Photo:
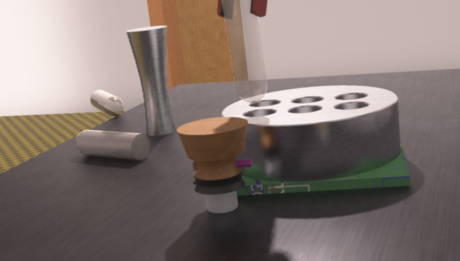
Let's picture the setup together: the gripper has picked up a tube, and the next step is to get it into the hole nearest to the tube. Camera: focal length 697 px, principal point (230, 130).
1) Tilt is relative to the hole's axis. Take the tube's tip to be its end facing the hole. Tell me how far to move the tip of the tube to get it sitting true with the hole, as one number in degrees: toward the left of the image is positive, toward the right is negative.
2°
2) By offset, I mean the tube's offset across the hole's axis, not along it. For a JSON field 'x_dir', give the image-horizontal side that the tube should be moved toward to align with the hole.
right
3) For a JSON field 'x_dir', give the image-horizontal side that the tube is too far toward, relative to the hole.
left
